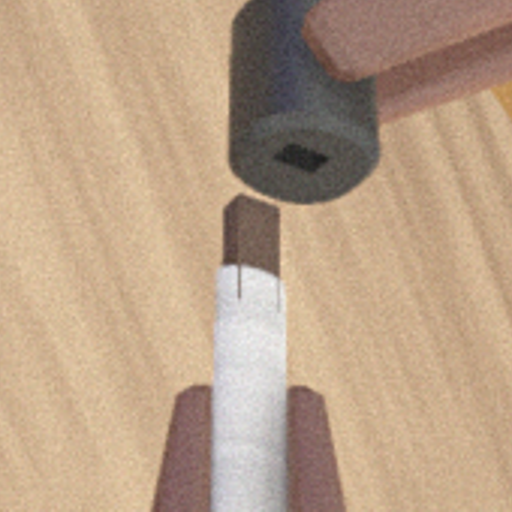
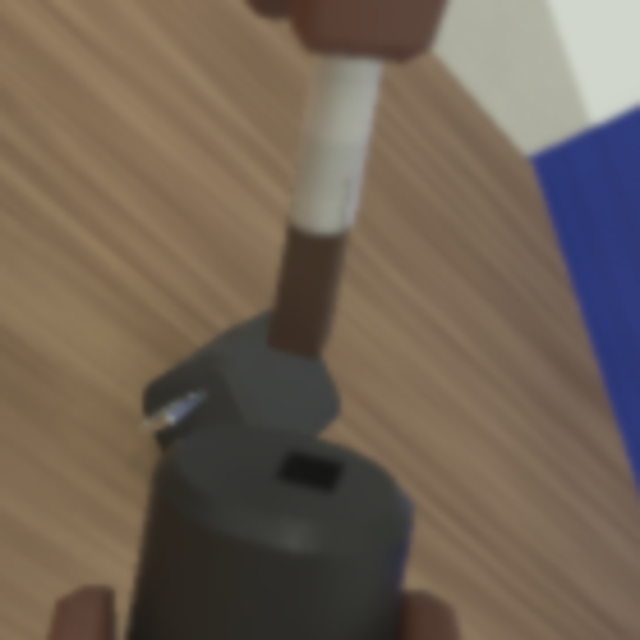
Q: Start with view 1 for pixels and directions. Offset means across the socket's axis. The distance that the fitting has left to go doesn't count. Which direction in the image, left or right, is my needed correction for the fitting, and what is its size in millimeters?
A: Right, 4.5 mm

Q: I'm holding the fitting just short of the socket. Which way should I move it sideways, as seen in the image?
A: Right.

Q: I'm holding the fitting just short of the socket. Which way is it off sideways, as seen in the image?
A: Left.

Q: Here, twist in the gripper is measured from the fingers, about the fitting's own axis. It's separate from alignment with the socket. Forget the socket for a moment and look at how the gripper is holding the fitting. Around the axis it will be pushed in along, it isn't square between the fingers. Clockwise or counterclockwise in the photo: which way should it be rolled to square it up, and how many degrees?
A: counterclockwise, 31 degrees
